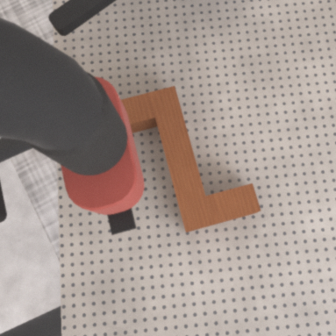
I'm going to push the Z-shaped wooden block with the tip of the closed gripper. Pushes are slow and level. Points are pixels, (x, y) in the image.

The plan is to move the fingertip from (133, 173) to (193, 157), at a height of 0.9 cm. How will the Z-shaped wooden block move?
It slides along with almost no turn.
